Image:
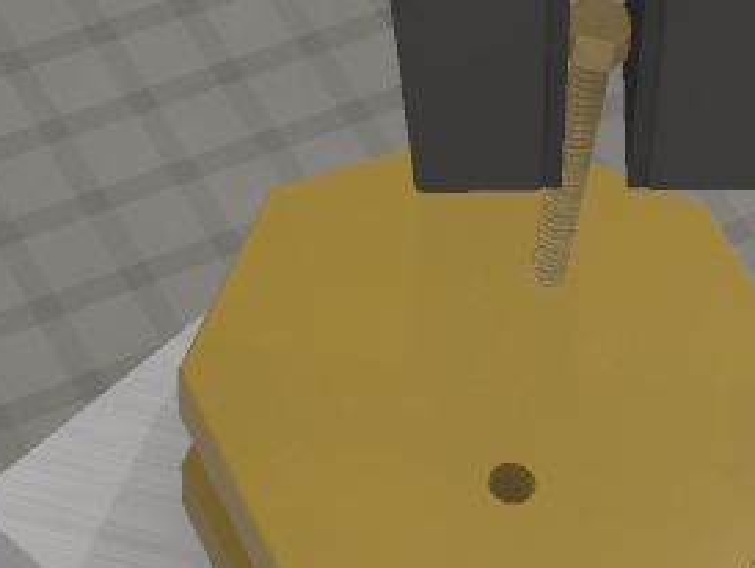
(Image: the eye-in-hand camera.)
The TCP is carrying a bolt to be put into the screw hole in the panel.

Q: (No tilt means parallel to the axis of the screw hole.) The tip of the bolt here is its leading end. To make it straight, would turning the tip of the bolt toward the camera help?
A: No
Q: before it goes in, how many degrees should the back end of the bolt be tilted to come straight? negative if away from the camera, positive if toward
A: +4°
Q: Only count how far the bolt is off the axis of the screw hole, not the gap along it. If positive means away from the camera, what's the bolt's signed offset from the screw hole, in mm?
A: -1 mm
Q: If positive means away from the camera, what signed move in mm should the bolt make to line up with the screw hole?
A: +1 mm
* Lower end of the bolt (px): (547, 276)
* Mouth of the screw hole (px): (511, 483)
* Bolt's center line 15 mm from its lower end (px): (578, 125)
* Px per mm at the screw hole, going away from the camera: 8.9
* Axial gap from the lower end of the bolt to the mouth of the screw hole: 29 mm
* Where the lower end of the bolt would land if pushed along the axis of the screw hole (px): (500, 486)
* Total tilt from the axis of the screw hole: 4 degrees
